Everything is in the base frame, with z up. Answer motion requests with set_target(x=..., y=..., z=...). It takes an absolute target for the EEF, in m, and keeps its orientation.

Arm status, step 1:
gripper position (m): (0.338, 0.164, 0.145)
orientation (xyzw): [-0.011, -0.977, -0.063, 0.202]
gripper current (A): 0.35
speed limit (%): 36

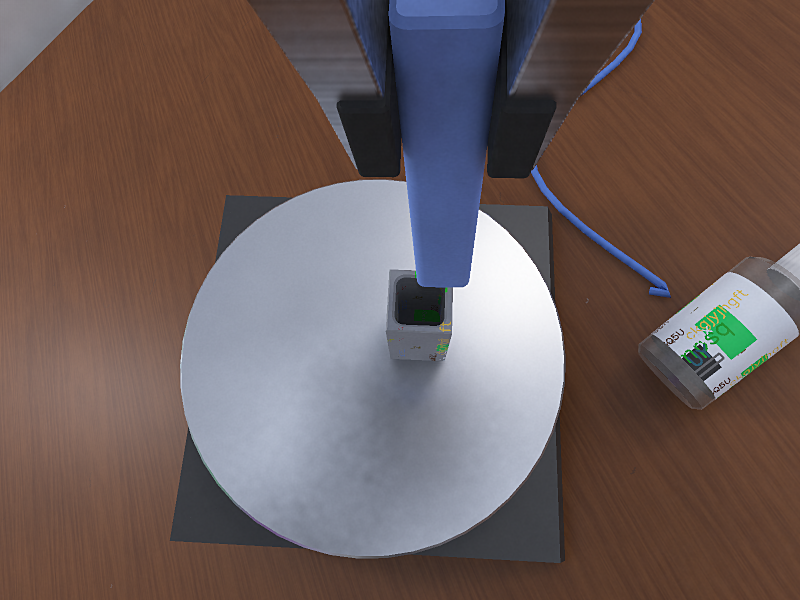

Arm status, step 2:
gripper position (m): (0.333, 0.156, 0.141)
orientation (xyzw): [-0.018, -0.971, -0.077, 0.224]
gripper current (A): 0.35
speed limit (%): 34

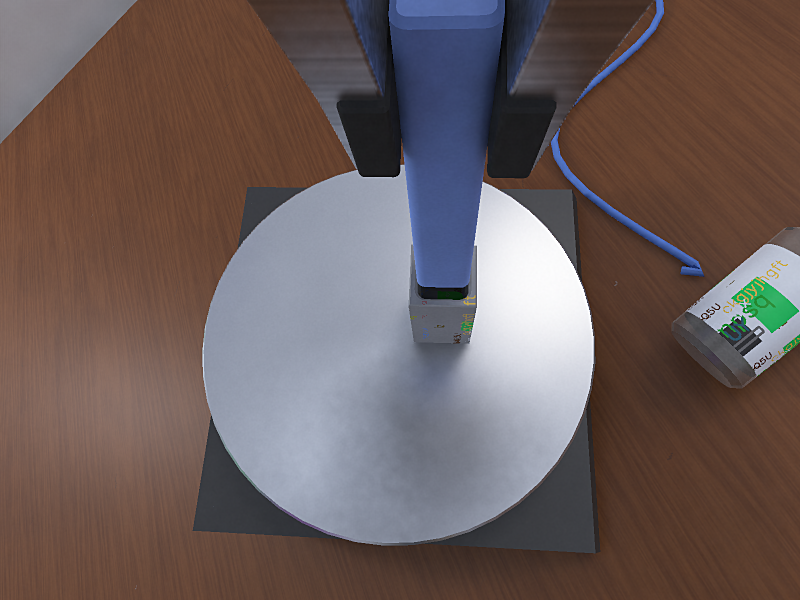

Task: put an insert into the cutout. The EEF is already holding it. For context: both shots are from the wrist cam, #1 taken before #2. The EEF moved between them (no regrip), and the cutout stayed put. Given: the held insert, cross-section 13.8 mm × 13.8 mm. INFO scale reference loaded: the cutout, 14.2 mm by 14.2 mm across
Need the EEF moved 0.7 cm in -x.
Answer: set_target(x=0.326, y=0.156, z=0.141)
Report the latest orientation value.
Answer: [-0.018, -0.971, -0.077, 0.224]
